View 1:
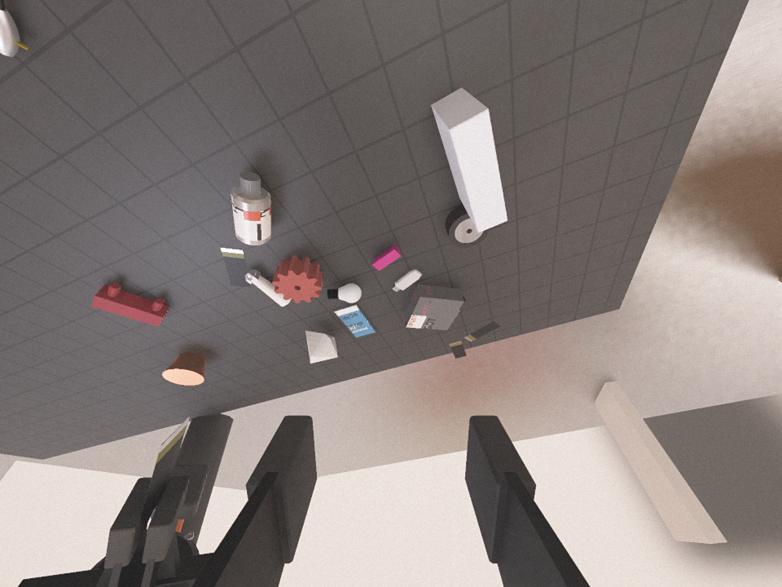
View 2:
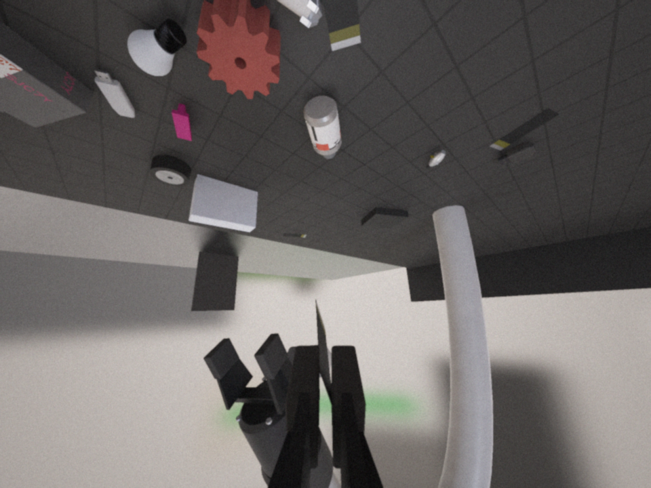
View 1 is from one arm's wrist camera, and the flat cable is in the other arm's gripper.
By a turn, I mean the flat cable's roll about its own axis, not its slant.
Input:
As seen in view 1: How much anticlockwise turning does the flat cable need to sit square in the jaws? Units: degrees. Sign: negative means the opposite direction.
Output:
16
